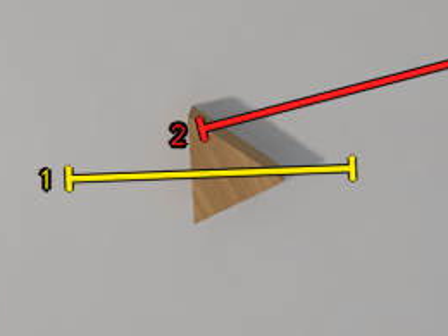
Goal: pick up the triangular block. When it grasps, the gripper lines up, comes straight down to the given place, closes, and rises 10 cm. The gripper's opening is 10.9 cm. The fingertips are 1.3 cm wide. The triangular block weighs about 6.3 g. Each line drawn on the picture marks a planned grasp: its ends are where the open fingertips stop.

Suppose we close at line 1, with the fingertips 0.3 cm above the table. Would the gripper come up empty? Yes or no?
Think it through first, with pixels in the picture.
Open fingertips: (68, 178) and (352, 168)
Way in: clear.
The fingers overlap it by 1.2 cm from their tips.
Width at the pads: 3.3 cm
Once gripped, the pads press on it head-on.
Weight: about 6.3 g
Center of mass: (223, 168), 0.6 cm horizontally from the middle of where it's gripped
The pads can hold that.
Answer: No
